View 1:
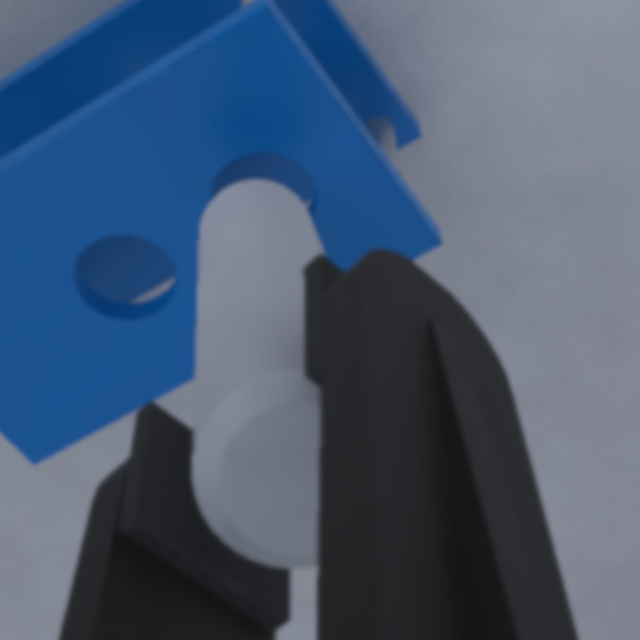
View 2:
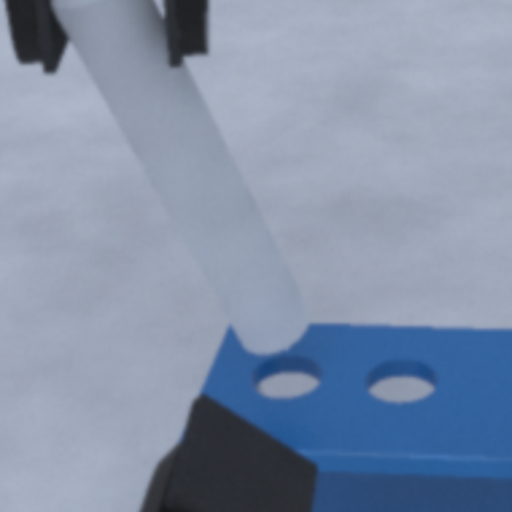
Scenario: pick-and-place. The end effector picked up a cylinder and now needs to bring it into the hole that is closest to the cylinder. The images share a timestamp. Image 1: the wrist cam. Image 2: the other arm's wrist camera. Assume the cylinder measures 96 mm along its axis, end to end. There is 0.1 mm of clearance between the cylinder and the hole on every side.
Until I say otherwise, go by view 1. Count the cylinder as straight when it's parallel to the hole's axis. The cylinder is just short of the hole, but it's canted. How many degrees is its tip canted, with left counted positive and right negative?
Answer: +2°

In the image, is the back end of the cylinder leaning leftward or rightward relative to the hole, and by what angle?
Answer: Rightward, 2°

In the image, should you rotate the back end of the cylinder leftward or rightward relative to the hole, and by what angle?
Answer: Leftward, 2°

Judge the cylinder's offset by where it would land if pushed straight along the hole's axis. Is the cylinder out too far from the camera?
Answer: No

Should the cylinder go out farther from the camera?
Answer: Yes

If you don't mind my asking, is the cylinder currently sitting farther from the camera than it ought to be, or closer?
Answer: closer

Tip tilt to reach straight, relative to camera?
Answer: 22° toward the camera.

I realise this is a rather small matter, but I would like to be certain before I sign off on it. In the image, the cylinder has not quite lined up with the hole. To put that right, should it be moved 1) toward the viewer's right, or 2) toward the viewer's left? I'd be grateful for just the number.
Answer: 1
